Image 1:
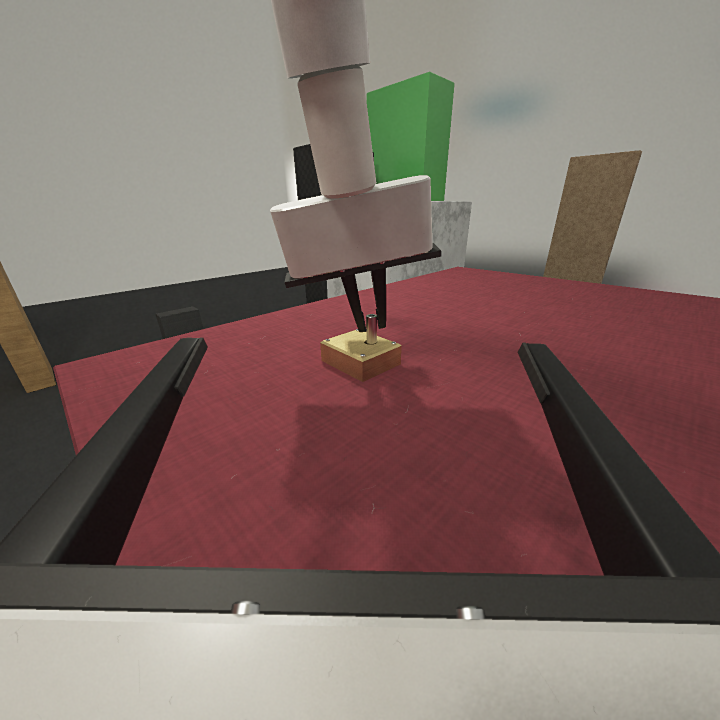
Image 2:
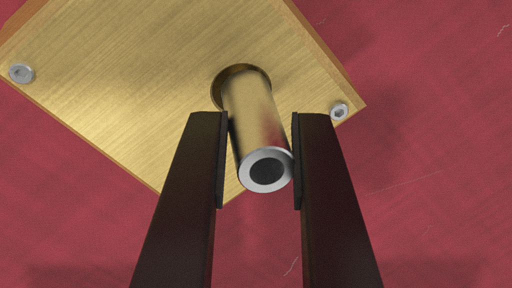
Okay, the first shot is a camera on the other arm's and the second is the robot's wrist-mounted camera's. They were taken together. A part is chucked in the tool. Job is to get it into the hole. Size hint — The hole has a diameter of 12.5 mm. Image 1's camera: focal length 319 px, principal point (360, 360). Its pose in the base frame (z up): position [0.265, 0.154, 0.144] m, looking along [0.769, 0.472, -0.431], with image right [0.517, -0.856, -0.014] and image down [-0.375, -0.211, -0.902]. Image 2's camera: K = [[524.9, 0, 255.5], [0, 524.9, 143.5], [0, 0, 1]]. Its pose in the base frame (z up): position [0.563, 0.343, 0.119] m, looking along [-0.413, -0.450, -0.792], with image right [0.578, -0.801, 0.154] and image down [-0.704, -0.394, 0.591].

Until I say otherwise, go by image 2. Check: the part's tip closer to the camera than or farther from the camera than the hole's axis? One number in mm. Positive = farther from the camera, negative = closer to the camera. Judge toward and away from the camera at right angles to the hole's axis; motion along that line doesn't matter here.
0.3

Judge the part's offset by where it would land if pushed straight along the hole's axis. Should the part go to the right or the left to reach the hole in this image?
The left

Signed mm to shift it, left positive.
0.8 mm
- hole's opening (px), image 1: (370, 342)
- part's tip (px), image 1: (371, 341)
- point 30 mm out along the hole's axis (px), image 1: (370, 313)
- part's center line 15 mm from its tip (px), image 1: (371, 327)
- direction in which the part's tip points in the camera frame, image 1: [0.01, 0.90, 0.43]
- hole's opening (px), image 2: (241, 90)
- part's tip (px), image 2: (245, 91)
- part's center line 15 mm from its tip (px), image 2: (256, 131)
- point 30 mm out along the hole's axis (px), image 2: (264, 181)
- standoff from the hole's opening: 0.2 mm
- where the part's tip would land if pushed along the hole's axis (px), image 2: (245, 90)
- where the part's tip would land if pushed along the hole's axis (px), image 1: (371, 342)
